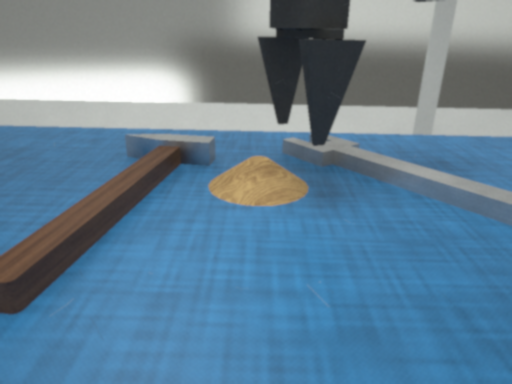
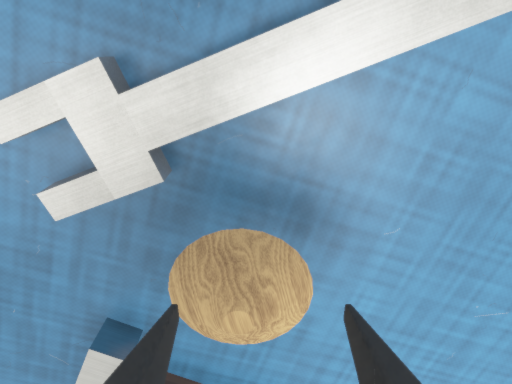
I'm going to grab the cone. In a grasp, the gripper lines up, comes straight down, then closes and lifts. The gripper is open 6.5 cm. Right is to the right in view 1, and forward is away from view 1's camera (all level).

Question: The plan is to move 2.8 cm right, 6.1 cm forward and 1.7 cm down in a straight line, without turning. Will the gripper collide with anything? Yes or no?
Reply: No
